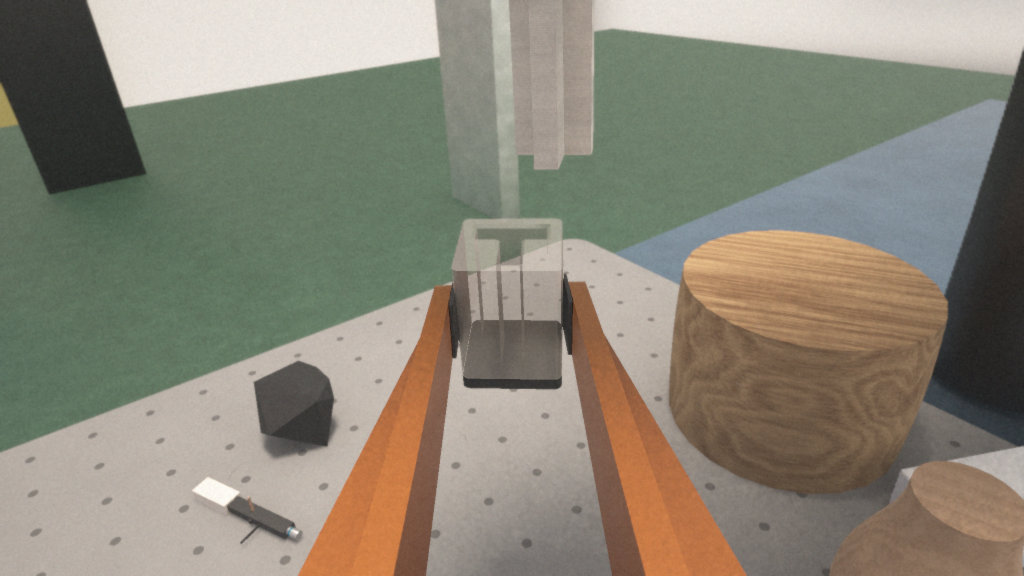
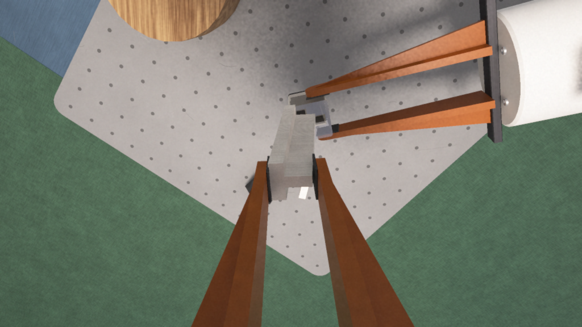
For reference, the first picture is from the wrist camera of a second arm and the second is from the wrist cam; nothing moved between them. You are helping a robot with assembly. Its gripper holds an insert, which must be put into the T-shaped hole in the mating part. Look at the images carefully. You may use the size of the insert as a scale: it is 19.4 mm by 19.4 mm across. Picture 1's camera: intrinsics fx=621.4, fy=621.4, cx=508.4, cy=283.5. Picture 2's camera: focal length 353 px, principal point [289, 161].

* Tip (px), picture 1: [551, 158]
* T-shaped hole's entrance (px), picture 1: [509, 242]
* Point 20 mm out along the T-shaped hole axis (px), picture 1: [507, 172]
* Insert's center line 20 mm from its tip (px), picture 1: [549, 76]
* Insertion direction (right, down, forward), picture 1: [0.04, 0.84, 0.55]
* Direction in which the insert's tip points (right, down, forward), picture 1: [0.05, 0.89, 0.46]
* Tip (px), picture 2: [300, 118]
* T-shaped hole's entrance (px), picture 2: [311, 122]
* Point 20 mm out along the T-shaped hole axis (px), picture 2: [313, 131]
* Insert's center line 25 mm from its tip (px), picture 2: [298, 133]
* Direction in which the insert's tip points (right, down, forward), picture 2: [0.08, -0.46, 0.89]
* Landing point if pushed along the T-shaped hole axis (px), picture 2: [299, 109]
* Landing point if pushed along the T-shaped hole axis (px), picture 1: [551, 230]
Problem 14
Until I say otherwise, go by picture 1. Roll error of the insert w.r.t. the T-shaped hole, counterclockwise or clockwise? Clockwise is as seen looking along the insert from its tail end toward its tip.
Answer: Clockwise
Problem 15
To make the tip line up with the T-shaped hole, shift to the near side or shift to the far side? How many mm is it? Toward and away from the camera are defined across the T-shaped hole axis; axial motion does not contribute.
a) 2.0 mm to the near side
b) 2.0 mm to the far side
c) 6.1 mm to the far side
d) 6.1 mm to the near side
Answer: d
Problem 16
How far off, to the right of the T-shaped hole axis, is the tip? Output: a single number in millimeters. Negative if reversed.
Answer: +11.3
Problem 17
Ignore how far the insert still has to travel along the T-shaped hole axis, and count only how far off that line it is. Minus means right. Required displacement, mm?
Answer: 11.3 mm
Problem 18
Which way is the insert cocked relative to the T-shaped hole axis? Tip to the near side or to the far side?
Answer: Near side
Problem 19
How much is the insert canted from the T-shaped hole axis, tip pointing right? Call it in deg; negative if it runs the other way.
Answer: +1
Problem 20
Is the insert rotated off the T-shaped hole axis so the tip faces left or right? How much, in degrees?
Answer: Right, 1°
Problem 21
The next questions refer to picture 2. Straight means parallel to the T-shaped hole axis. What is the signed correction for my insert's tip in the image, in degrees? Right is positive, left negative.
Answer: -6°
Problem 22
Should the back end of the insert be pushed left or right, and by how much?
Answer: Right, 6°
